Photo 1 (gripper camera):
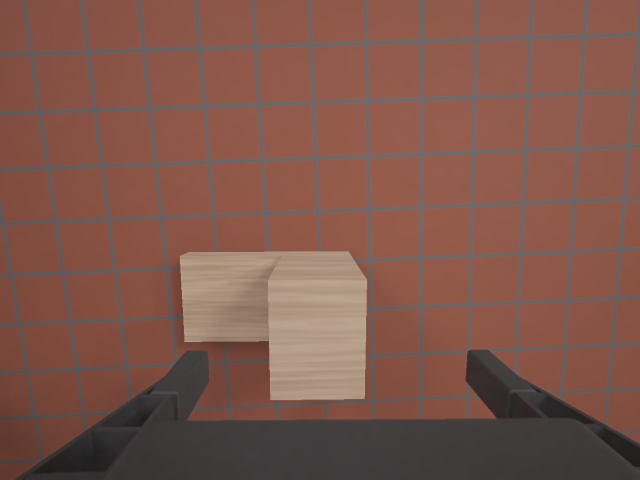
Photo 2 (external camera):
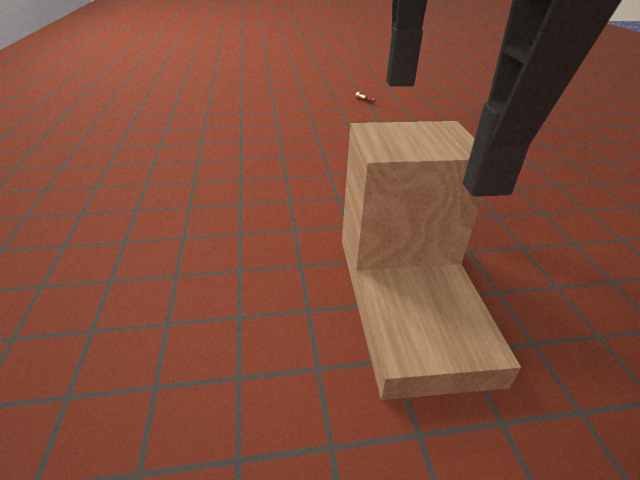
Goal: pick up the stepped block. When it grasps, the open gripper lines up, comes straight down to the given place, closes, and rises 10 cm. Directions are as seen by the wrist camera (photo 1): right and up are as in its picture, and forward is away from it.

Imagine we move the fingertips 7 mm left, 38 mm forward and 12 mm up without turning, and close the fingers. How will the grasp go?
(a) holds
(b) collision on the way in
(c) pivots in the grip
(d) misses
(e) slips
a

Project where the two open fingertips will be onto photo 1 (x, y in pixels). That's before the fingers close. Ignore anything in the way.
(220, 314) and (418, 314)

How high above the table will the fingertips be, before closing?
34 mm

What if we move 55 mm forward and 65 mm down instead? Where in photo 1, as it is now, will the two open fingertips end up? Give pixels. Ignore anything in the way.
(242, 442) and (421, 441)

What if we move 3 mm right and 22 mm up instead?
(215, 311) and (472, 311)

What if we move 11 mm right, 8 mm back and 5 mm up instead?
(230, 362) and (503, 362)

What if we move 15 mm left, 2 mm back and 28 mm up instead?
(168, 297) and (429, 297)
